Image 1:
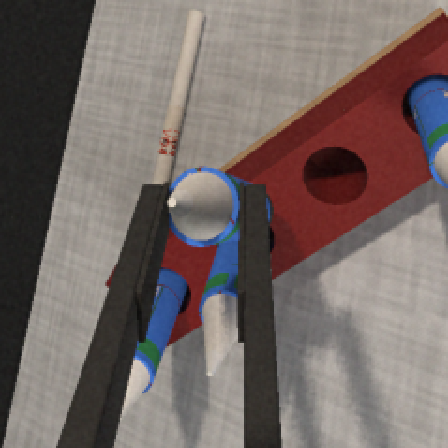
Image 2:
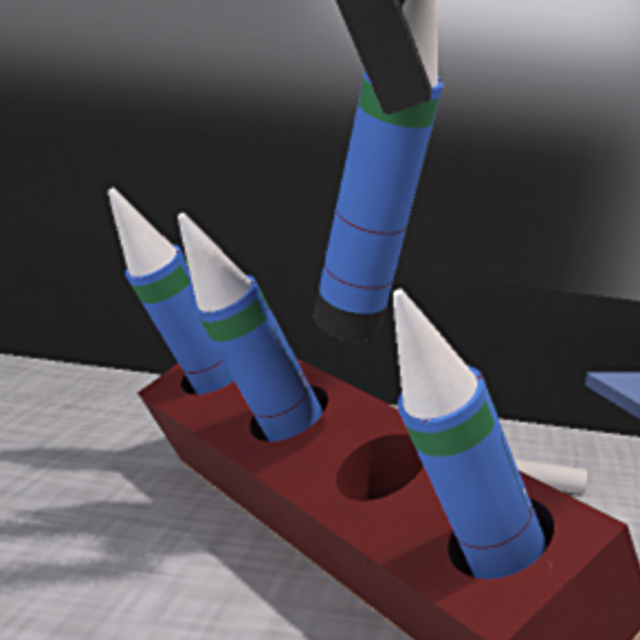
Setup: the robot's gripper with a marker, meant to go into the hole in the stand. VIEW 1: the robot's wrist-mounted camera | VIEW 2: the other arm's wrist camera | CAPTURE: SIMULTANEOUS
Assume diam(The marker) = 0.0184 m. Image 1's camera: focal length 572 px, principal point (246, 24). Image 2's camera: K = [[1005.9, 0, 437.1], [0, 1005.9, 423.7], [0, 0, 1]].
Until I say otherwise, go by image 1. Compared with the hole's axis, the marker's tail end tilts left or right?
left

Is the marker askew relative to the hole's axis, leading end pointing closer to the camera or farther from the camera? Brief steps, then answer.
Leading end at (248, 210)
50 mm back along its center line: (218, 207)
If it were straight, that would be at (221, 313)
The difference has a component of 84.4 px closer to the camera
At about 3.13 px/mm, that's 84.4 / 3.13 = 27.0 mm
Its tail end leans asin(27.0 / 50) = 33° that way, so its leading end points farther from the camera
Answer: farther

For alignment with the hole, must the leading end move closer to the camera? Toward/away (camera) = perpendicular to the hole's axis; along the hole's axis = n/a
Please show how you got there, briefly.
Image 1: leading end at (248, 210), hole at (335, 176)
Image 2: leading end at (346, 325), hole at (380, 466)
Let g be the gap along the axis, d the offset away from image 1's camera, and s the offset to the right in image 1
s ≈ -30.3 mm
In image 1 it looks 13.2 mm out along the axis: 0.49 g + 0.87 d + 0.12 s = 13.2
In image 2 it looks 38.6 mm out along the axis: 0.8 g + 0.25 d - 0.54 s = 38.6
Solving: g = 26.4 mm, d = 4.5 mm
Answer: yes
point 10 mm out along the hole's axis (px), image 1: (335, 189)
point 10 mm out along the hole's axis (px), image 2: (366, 438)
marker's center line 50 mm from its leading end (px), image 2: (386, 152)
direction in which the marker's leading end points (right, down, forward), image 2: [-0.25, 0.79, 0.57]
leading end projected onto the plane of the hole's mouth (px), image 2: (380, 398)
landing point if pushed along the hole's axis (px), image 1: (257, 173)
